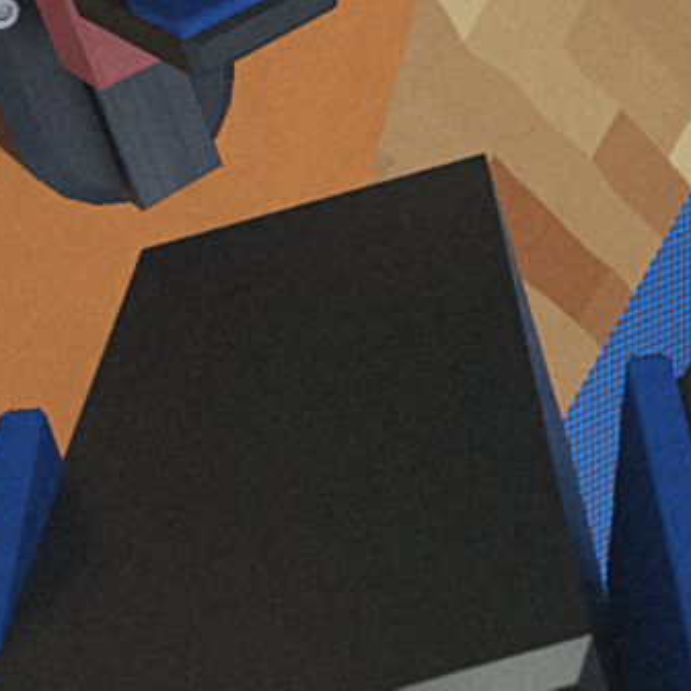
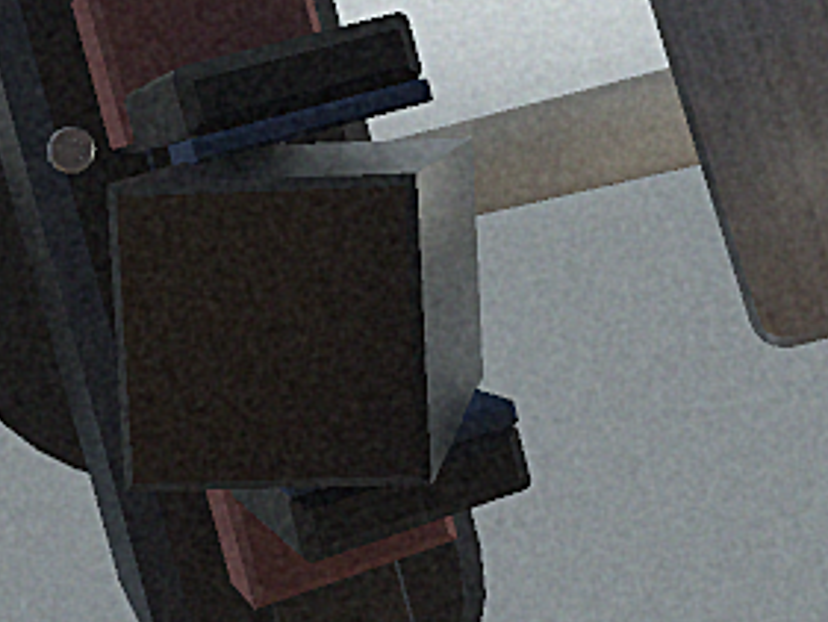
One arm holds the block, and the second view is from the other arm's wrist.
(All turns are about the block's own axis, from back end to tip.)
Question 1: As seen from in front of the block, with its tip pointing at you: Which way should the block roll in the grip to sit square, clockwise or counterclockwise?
Counterclockwise

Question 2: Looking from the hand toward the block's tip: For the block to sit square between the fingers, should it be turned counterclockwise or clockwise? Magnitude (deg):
Clockwise, 12 degrees

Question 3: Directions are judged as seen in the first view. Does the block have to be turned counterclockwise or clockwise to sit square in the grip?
Clockwise

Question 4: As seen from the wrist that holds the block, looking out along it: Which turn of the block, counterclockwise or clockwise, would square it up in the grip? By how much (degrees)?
Clockwise, 12 degrees
